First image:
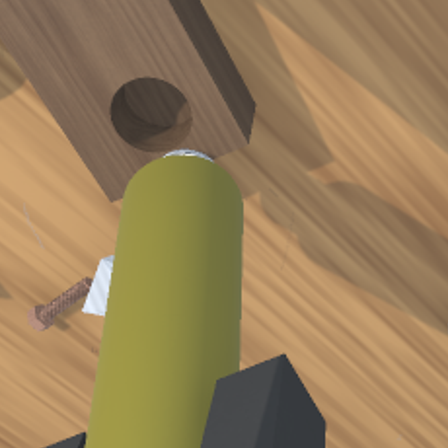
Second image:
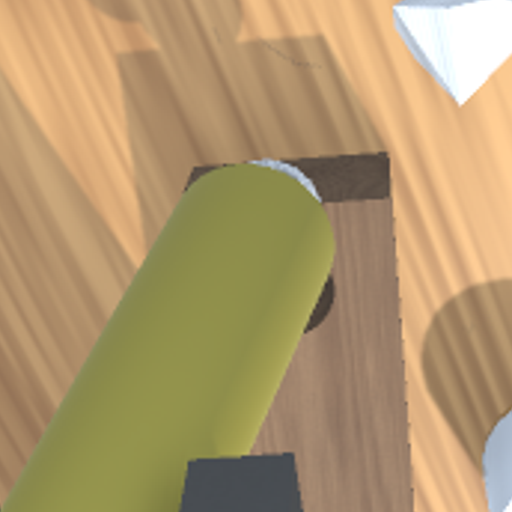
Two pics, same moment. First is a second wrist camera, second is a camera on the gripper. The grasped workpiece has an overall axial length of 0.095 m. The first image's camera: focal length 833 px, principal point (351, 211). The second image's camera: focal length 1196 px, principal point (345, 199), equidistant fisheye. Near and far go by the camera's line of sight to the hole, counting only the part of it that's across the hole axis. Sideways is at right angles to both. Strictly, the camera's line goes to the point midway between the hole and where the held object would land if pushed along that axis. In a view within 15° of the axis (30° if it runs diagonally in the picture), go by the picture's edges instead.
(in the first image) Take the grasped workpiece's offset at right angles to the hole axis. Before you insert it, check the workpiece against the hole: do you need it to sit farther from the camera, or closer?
Closer
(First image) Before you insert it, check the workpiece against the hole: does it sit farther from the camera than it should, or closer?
Farther
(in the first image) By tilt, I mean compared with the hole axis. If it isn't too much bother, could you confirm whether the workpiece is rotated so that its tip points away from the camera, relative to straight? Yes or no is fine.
Yes
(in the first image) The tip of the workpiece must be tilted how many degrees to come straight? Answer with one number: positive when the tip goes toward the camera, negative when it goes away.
+6°
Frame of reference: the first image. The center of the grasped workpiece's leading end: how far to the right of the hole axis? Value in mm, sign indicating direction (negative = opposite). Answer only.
12
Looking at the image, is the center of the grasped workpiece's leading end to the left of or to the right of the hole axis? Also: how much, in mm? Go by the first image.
Right, 12 mm
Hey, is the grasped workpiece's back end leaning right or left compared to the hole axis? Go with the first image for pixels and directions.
Right
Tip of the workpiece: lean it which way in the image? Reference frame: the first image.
Right
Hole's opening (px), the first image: (151, 115)
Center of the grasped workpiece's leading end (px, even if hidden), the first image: (185, 181)
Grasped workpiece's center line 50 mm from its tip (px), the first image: (175, 305)
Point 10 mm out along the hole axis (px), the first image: (142, 135)
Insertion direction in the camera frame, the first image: [-0.03, -0.49, 0.87]
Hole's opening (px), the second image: (281, 290)
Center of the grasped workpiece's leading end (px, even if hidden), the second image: (270, 205)
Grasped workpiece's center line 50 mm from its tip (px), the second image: (187, 366)
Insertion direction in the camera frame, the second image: [0.01, -0.35, 0.94]
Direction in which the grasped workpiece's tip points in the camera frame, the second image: [0.14, -0.37, 0.92]
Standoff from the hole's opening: 3 mm
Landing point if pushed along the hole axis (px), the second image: (271, 199)
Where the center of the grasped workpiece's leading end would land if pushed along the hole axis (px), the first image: (187, 176)
